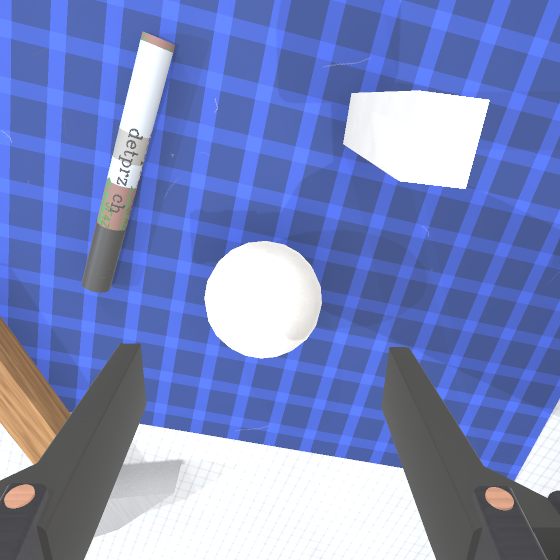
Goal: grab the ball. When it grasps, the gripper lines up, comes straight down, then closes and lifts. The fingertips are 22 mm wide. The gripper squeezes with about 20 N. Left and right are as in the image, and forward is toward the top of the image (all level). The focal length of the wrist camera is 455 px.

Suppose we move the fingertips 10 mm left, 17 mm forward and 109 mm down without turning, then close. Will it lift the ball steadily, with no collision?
No.
